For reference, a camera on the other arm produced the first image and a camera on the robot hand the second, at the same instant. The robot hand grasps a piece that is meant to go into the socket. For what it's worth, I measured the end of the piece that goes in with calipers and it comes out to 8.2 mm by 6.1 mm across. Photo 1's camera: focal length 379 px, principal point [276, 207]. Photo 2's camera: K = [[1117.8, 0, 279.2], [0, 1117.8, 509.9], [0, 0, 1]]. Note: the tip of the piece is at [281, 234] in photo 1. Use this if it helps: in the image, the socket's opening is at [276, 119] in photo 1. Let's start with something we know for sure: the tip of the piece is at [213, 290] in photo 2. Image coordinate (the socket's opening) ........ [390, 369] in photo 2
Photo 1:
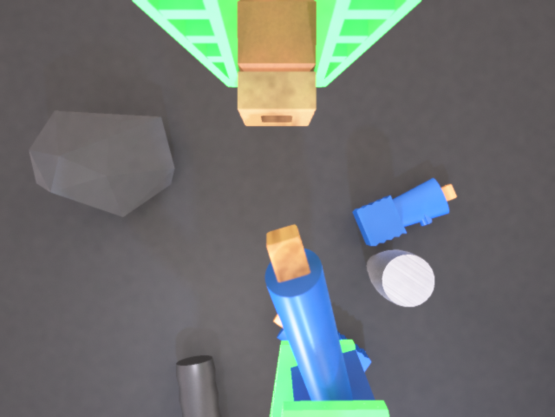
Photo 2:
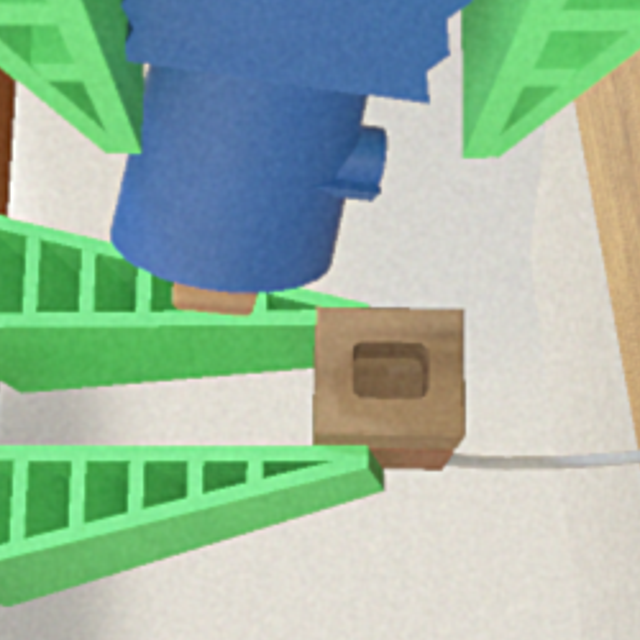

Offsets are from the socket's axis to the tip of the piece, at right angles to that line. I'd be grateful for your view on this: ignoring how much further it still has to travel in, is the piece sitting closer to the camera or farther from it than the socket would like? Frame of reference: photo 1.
closer

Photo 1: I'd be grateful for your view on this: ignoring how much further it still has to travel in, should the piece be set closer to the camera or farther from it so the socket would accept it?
farther

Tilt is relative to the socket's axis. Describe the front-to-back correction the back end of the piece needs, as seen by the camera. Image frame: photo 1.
Leaning toward the camera

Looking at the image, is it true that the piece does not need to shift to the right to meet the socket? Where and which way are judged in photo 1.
Yes

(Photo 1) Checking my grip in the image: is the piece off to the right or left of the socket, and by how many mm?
Right, 1.0 mm

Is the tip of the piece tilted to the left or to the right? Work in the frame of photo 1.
The tip is tilted to the left.
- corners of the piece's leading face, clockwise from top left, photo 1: [266, 232], [295, 224], [298, 236], [266, 245]
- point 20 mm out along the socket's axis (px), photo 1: [276, 205]
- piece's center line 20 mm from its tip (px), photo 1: [311, 328]
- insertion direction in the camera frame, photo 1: [0.00, -1.00, -0.04]
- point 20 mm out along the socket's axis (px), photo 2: [407, 316]
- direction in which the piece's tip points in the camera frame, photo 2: [-0.19, 0.43, 0.88]
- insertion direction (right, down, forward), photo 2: [0.01, 0.16, 0.99]
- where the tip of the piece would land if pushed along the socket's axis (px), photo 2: [227, 360]
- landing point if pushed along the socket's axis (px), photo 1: [282, 98]
